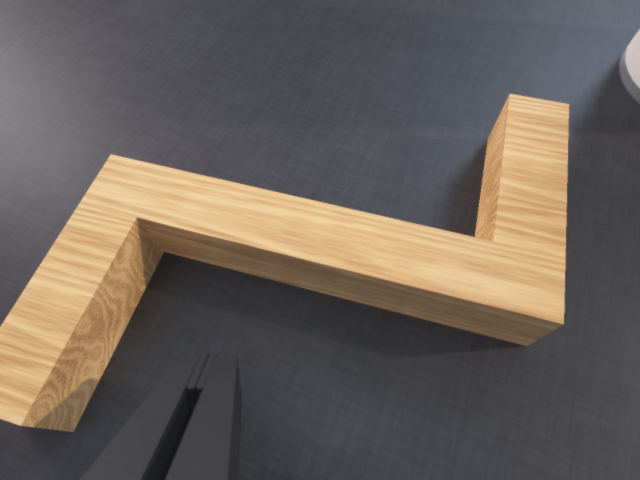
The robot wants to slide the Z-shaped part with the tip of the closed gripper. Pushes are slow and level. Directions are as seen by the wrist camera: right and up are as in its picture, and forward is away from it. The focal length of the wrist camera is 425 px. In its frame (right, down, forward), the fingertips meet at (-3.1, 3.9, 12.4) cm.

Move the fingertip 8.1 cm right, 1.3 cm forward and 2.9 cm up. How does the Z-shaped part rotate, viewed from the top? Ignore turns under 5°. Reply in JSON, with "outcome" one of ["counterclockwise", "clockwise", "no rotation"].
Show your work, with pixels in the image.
The push goes from (213, 374) to (475, 272).
In the image, it goes mostly right.
The center of mass is at (312, 247). Projected to the push's height, it's at (311, 240).
The push's line passes below the center of mass.
Pushing right, below the center of mass, turns it counterclockwise.
Answer: {"outcome": "counterclockwise"}

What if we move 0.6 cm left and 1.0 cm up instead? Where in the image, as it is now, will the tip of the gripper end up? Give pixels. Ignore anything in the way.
(193, 341)

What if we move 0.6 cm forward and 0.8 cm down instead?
(217, 395)
